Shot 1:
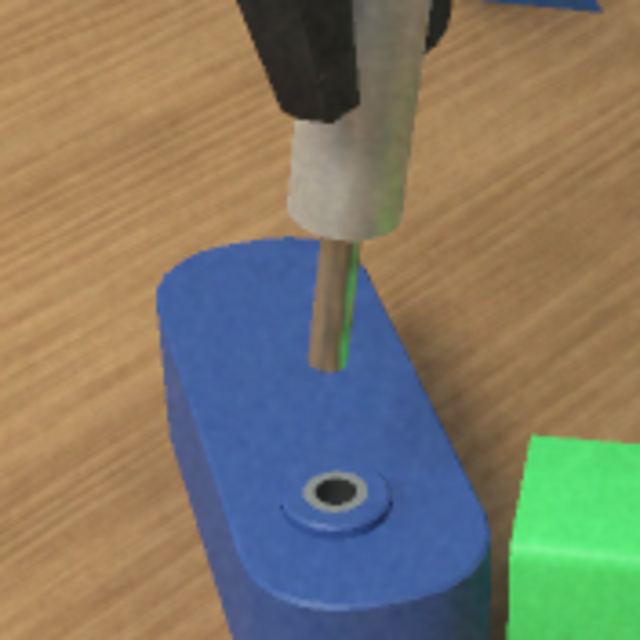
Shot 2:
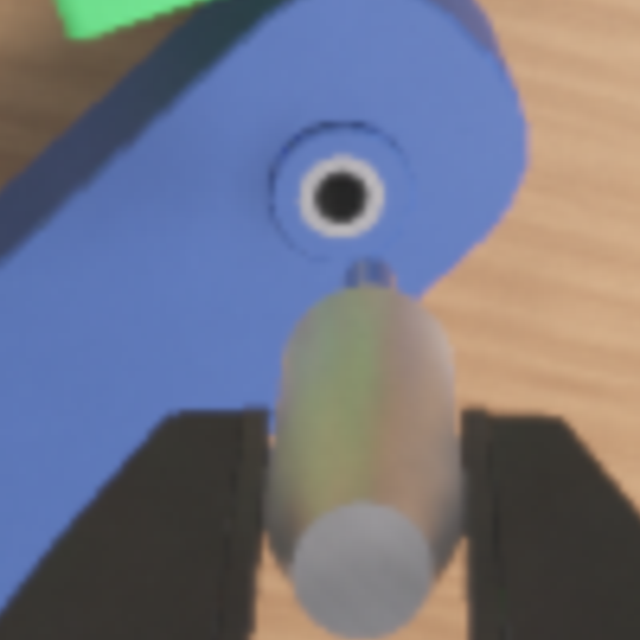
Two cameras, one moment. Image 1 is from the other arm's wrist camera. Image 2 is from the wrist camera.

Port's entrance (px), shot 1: (335, 491)
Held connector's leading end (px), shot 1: (326, 365)
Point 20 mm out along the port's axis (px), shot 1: (329, 335)
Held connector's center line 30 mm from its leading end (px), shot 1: (357, 97)
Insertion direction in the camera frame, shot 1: [0.07, 0.79, 0.61]
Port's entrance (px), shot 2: (341, 197)
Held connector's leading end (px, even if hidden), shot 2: (369, 282)
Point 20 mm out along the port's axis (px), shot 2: (354, 302)
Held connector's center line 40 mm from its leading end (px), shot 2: (363, 513)
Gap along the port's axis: 17.3 mm
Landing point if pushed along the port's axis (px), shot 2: (356, 193)
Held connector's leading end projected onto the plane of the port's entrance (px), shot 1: (332, 499)
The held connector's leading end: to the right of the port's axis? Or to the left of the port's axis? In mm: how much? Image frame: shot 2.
Right, 1.3 mm
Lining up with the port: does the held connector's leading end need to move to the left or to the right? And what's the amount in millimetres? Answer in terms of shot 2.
Left, 1.3 mm
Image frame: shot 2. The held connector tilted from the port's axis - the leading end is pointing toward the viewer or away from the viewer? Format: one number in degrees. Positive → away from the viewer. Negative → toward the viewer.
6.7
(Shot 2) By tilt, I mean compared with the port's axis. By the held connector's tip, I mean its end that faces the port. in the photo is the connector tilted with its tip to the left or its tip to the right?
right
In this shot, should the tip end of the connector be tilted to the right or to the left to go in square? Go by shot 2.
It should be tilted to the left.
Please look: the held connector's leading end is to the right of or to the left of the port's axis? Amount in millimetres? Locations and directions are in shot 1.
Left, 0.4 mm
